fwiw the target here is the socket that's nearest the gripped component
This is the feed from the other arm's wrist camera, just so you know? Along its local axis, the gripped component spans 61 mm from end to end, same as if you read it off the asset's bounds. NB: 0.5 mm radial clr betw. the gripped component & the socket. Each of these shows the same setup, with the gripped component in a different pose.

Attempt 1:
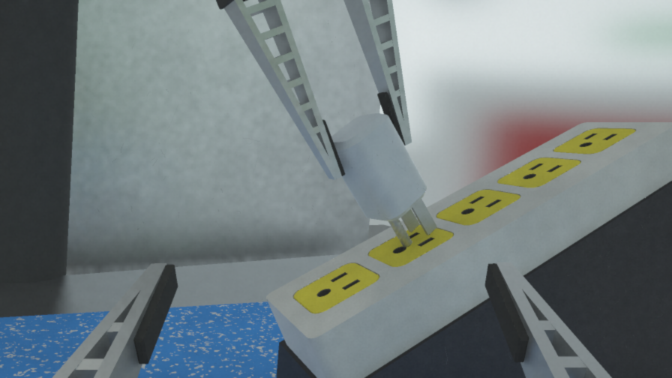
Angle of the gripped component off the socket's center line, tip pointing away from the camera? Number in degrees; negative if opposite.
+5
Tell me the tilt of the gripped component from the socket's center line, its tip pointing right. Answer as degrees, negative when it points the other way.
+10
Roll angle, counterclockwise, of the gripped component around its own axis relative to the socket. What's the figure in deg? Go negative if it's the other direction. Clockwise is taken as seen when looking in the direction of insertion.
+7
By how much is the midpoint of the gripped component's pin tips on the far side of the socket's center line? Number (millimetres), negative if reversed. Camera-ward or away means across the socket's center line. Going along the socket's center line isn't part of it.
+2
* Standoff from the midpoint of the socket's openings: 2 mm

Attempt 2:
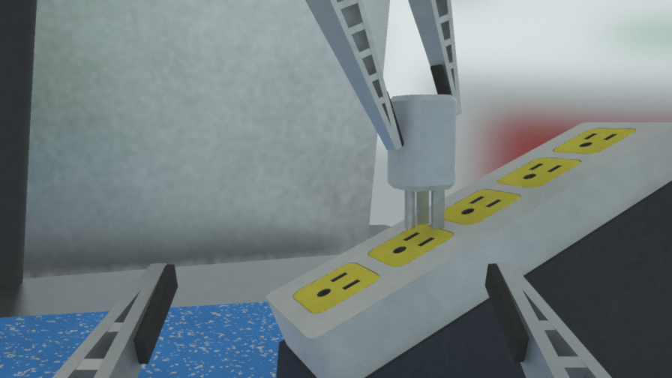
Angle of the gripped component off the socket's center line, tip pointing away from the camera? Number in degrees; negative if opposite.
-10
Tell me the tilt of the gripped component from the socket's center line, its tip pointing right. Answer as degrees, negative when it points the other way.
-19
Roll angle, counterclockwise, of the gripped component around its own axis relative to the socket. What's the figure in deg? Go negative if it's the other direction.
0
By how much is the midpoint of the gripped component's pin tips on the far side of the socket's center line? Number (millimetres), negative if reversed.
+3
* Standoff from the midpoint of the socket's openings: 5 mm

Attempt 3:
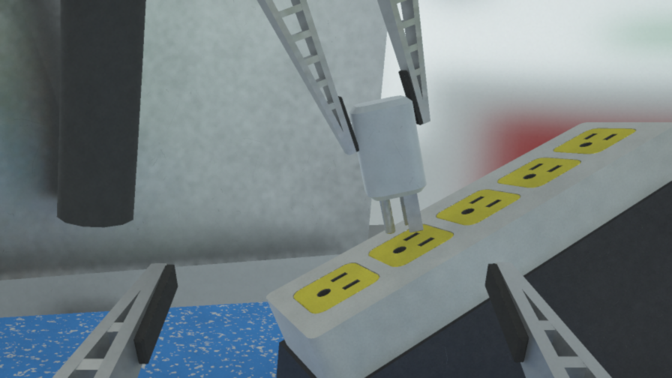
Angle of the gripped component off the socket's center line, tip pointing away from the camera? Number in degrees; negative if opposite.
-4
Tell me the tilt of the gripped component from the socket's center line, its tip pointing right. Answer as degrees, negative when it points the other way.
-8
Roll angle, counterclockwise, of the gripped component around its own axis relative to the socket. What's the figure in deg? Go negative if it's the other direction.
-22
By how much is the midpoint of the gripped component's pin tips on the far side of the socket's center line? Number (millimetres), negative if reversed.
+2
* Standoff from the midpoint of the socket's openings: 7 mm
